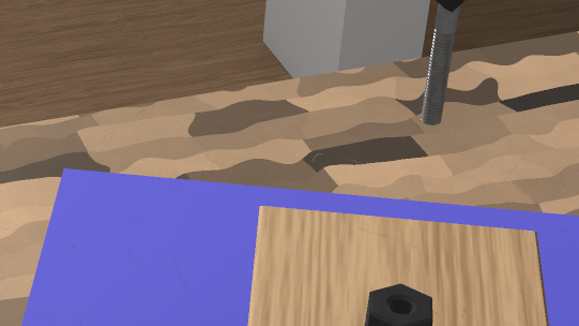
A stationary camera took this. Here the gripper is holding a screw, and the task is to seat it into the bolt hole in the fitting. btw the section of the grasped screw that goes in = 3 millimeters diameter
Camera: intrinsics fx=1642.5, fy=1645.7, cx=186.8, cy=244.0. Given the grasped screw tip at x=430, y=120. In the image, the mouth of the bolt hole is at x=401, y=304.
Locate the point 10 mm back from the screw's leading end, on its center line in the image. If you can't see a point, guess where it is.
x=440, y=59
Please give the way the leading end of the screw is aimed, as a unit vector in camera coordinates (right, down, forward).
[-0.04, 0.80, 0.60]
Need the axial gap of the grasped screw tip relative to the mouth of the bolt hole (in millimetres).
33.4
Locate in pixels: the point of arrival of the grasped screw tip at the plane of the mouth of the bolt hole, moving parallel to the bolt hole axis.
x=401, y=303
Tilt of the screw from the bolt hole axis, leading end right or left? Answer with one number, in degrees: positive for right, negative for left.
0
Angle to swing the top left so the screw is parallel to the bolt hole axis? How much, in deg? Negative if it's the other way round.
0
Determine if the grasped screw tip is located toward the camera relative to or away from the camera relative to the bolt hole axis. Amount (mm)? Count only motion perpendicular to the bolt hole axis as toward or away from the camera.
0.3 mm away
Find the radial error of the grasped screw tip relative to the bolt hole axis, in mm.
0.3
